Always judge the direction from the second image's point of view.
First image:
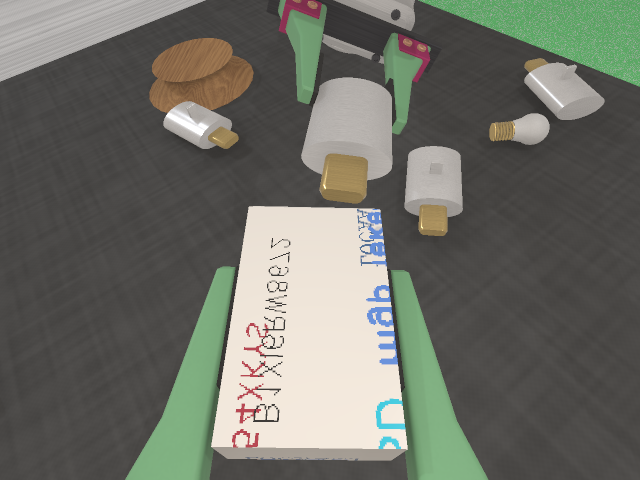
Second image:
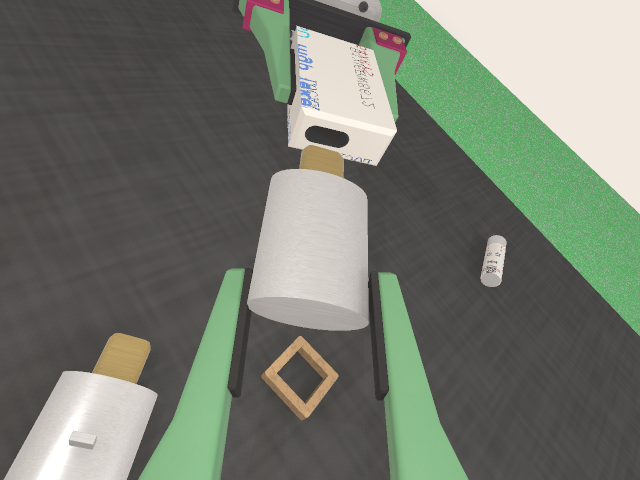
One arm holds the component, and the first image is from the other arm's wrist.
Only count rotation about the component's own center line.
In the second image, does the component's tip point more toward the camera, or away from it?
away
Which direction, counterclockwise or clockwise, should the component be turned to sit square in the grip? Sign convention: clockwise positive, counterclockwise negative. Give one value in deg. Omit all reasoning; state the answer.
-14.7
